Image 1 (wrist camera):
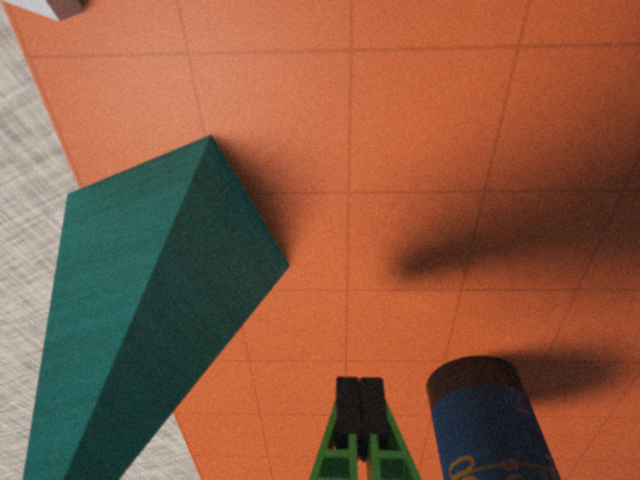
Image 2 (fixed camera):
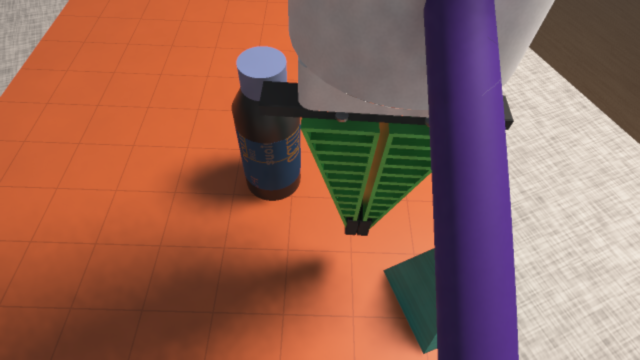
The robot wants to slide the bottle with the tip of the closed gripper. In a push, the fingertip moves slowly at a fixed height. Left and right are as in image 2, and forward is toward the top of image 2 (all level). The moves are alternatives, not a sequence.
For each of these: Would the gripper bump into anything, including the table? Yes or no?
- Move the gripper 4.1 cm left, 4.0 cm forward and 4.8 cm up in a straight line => No
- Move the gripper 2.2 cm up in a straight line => No
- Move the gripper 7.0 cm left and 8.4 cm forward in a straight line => Yes
